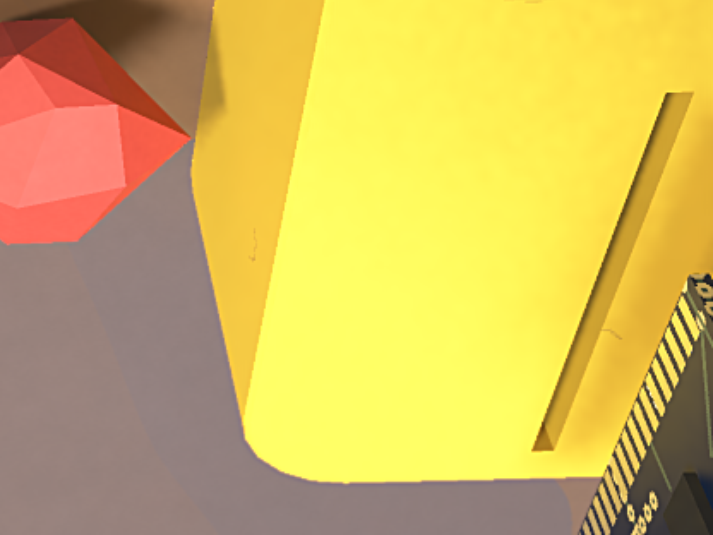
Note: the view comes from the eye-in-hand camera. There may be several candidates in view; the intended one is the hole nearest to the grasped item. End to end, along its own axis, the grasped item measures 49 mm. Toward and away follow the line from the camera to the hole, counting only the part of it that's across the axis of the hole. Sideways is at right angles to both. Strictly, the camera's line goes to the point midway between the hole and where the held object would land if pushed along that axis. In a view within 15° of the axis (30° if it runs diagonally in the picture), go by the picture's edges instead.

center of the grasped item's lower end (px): [617, 459]
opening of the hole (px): [604, 289]
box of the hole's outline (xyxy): [530, 91, 694, 451]
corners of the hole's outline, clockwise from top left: [665, 92], [694, 91], [554, 451], [530, 451]
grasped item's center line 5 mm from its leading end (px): [638, 510]
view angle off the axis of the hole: 55 degrees
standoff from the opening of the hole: 14.9 mm
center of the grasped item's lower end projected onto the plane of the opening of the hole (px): [561, 319]
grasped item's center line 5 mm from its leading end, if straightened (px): [638, 510]
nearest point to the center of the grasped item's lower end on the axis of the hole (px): [665, 429]
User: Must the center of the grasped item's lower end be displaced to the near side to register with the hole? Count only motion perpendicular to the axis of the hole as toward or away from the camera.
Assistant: yes
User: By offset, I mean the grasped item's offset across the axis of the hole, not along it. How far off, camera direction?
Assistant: 2.5 mm too far from the camera.
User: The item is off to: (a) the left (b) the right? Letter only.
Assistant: a
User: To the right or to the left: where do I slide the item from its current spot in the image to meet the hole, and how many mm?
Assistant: To the right, 4.6 mm
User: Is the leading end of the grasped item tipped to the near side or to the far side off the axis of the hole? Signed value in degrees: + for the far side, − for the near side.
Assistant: 0
